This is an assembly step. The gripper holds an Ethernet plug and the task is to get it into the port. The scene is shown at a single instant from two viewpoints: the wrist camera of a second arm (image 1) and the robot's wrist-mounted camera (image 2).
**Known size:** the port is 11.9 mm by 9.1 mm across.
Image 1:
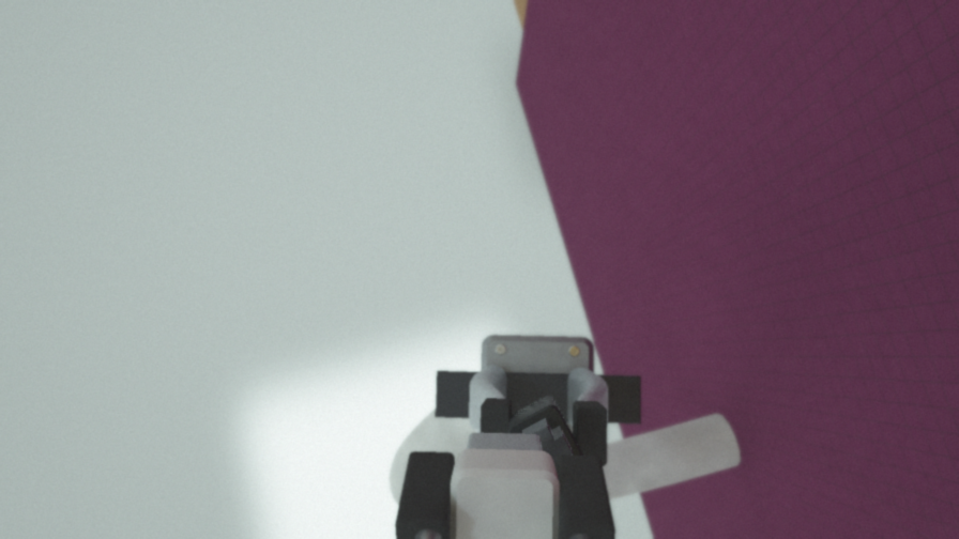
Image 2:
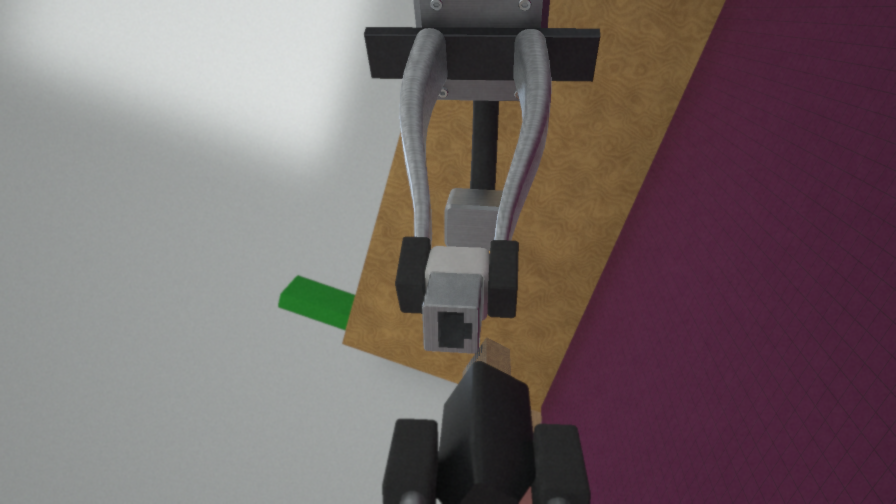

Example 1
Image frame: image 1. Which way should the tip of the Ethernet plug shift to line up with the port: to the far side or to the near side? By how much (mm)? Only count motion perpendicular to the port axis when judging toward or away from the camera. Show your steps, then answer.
Image 1: tip at (546,455), port at (503,469)
Image 2: tip at (486,359), port at (450,330)
Let g be the gap along the axis, d the offset away from image 1's camera, and s the offset to the right in image 1
s ≈ 9.7 mm
In image 1 it looks 3.1 mm out along the axis: 0.31 g - 0.95 d + 0.1 s = 3.1
In image 2 it looks 5.8 mm out along the axis: 0.61 g - 0.79 d = 5.8
Solving: g = 11.4 mm, d = 1.5 mm
Final answer: Near side, 1.5 mm

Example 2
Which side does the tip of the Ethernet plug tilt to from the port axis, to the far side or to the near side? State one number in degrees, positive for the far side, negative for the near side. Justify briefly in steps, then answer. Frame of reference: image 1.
Tip at (546,455)
30 mm back along its center line: (543,436)
If it were straight, that would be at (539,422)
The difference has a component of 14.0 px to the far side
At about 3.66 px/mm, that's 14.0 / 3.66 = 3.8 mm
Its tail end leans asin(3.8 / 30) = 7° that way, so its tip points to the near side
Final answer: -7

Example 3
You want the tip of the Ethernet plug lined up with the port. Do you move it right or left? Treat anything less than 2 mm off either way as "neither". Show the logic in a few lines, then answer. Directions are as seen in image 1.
Tip at (546,455), port at (503,469)
Gap along the axis ≈ 11.3 mm
Pushed straight in, it lands at (550,471)
Its miss has a component of 46.5 px right
Scale that way ≈ 4.78 px/mm
Offset = 46.5 / 4.78 = 9.7 mm
Final answer: Left

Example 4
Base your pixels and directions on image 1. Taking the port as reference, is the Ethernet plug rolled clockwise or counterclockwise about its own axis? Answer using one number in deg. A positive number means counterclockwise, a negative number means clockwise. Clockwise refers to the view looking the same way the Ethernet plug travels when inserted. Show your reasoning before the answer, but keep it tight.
Across its tip, its midline runs from (529,464) to (564,446)
Matched to the port, that would run from (527,454) to (566,456)
So it's rolled about 29° clockwise
Final answer: -29
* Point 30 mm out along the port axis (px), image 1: (503,431)
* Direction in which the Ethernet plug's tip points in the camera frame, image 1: [-0.07, -0.11, -0.99]
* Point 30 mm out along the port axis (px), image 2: (437,412)
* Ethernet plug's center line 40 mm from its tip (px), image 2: (485,477)
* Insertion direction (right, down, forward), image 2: [0.10, -0.50, 0.86]
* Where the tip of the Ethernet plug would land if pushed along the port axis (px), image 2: (488,331)

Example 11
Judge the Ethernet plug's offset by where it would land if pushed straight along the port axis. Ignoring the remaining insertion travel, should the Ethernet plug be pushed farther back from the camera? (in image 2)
Yes.

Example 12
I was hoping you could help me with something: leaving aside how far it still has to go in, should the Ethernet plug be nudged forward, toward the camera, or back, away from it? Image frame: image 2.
back
